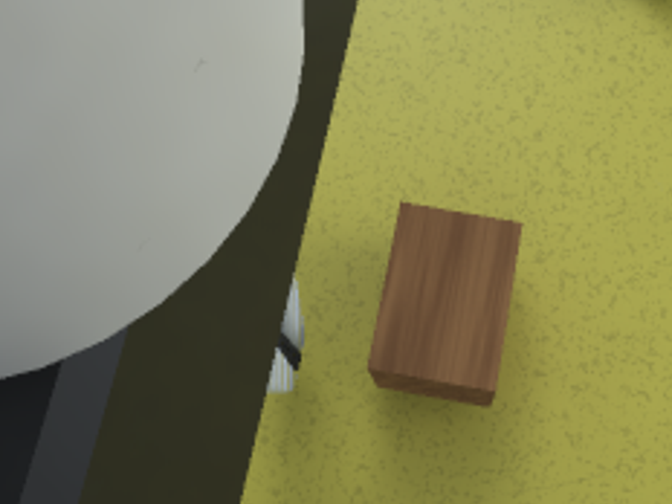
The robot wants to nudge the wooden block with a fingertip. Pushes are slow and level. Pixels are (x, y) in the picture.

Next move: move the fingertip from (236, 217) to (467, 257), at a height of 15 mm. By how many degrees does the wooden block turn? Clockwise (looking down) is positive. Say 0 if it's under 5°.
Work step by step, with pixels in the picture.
In the picture, it goes mostly right.
The center of mass is at (446, 308).
The push's line passes above the center of mass.
Pushing right, above the center of mass, turns it clockwise.
Answer: 35
